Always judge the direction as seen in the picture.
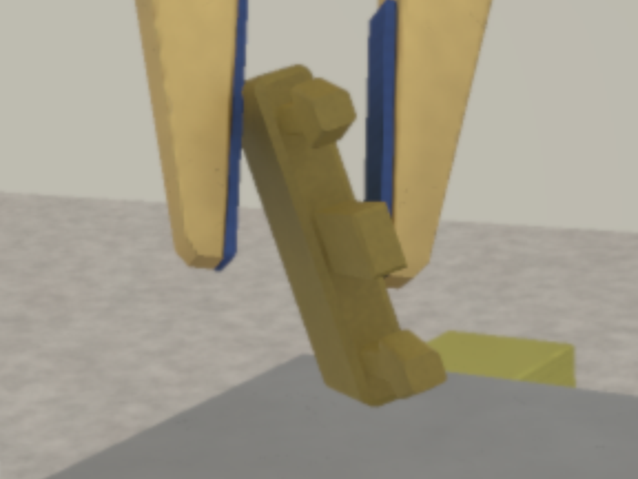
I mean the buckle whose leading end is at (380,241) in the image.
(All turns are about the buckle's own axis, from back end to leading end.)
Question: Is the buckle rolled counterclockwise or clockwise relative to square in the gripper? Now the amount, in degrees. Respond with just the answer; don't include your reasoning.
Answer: Counterclockwise, 25.9 degrees
